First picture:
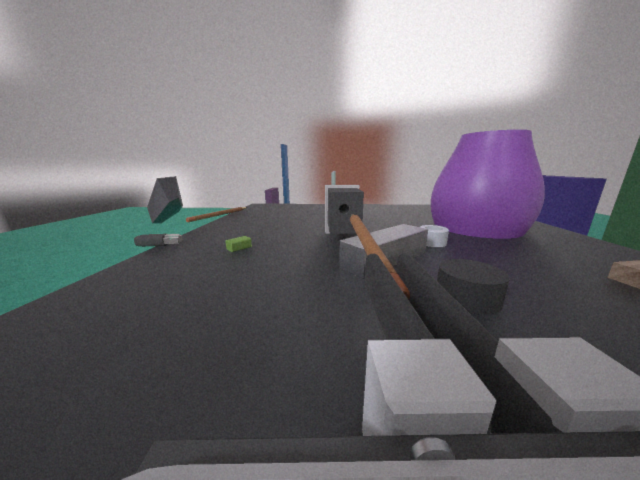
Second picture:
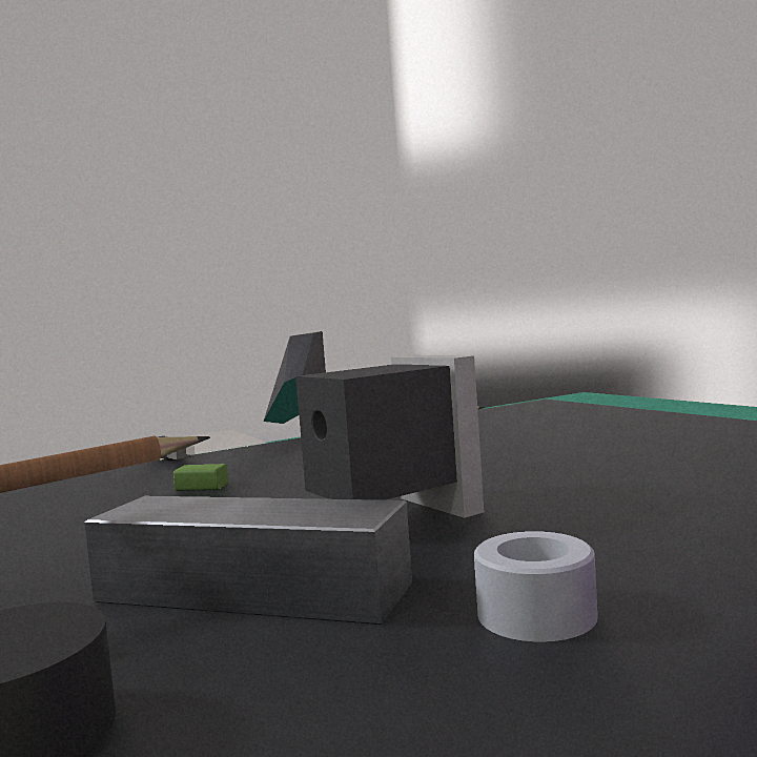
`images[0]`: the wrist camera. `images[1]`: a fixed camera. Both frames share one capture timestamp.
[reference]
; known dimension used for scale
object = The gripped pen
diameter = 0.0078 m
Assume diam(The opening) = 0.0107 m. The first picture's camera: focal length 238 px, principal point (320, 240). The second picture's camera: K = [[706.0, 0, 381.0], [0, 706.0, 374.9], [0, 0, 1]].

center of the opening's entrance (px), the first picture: (344, 208)
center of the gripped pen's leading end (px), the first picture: (351, 214)
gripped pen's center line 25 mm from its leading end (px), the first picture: (356, 221)
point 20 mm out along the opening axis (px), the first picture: (346, 212)
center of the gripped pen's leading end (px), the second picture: (209, 437)
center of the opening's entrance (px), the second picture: (318, 425)
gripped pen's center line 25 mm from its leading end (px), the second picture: (132, 452)
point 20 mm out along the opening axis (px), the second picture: (268, 433)
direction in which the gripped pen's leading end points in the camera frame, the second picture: [0.83, -0.14, 0.55]
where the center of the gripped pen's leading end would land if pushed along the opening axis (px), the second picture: (321, 419)
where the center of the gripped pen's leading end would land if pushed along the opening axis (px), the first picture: (346, 206)
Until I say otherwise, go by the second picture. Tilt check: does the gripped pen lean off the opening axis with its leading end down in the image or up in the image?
up
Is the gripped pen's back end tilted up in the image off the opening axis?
no
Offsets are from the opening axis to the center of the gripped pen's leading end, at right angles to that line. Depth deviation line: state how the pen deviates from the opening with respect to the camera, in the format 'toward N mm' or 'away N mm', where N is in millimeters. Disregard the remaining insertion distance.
toward 2.6 mm
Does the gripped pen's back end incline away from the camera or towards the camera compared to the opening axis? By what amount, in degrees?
0 deg
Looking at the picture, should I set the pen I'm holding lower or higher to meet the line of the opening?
lower
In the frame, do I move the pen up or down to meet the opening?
down
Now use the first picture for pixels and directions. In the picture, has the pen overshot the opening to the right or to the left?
It has overshot to the right.
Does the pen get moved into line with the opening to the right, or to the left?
left
